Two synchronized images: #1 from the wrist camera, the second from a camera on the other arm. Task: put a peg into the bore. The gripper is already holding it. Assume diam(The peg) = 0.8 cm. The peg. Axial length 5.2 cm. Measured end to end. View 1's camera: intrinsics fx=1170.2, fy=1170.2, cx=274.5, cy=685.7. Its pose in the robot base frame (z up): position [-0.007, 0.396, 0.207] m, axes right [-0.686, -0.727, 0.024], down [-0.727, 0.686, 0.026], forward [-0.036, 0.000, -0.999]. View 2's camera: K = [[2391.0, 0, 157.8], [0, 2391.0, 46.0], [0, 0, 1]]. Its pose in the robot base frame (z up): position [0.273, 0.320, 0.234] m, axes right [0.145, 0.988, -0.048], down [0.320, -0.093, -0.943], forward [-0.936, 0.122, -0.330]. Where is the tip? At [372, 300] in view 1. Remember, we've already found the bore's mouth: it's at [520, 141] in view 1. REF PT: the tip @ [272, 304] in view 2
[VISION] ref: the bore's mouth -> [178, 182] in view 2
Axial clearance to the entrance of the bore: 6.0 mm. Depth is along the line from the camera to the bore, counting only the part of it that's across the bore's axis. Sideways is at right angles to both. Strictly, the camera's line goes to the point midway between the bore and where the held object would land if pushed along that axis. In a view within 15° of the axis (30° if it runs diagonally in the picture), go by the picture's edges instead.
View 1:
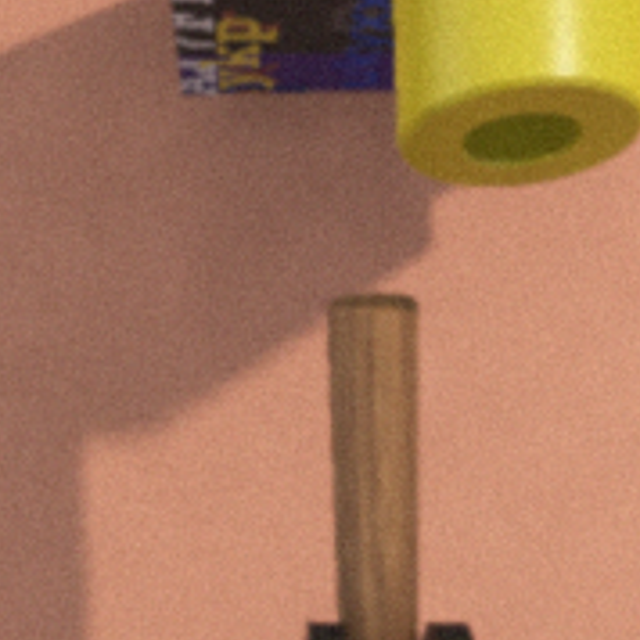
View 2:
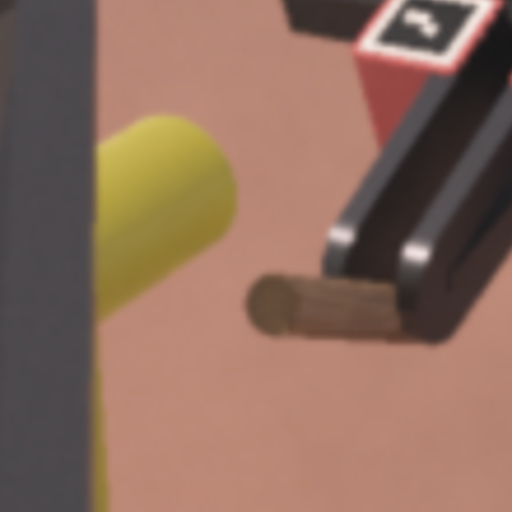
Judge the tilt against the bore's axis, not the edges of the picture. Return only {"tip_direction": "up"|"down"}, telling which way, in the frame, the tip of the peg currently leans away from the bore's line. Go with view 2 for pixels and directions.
{"tip_direction": "up"}

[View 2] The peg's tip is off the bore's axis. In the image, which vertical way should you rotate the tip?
Down

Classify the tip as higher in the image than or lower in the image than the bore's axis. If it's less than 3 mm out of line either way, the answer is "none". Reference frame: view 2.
lower

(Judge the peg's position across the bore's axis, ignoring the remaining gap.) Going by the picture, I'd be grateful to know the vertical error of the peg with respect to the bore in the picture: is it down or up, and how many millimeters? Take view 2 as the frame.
Down, 18.8 mm

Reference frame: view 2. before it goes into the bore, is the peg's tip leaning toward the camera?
yes

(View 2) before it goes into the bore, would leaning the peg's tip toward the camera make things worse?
yes
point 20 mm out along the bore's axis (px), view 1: [527, 421]
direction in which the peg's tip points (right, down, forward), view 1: [-0.06, -0.89, -0.46]
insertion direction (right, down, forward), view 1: [-0.03, -1.00, -0.03]
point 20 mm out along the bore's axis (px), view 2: [262, 128]
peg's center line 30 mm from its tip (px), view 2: [369, 312]
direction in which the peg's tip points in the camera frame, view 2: [-0.48, -0.13, -0.87]
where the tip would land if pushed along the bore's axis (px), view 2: [246, 323]
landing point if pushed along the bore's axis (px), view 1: [370, 229]

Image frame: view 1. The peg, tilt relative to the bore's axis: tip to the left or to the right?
right

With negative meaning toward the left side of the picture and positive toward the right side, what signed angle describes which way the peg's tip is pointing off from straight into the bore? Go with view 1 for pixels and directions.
+2°
